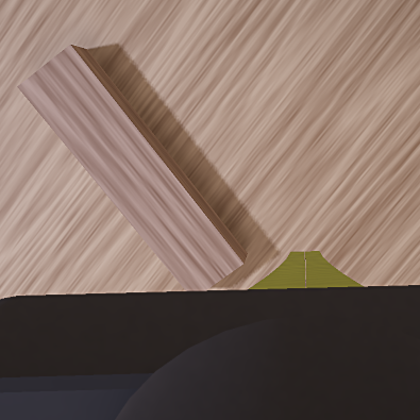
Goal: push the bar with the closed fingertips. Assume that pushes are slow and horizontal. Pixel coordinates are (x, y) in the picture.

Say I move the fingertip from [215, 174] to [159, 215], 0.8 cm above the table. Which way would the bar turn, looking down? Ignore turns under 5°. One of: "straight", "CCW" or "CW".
CW
